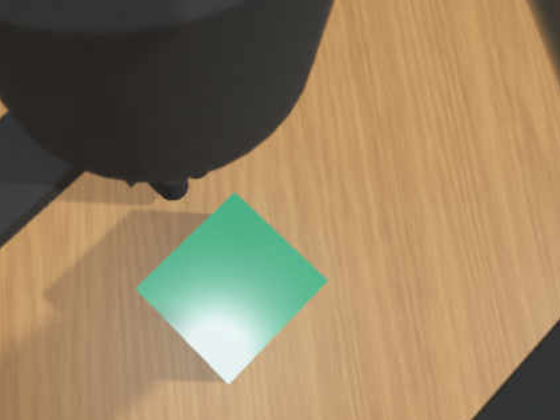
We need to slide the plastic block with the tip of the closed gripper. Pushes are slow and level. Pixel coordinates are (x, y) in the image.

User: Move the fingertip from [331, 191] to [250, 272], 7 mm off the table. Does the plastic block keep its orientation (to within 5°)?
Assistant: Yes.
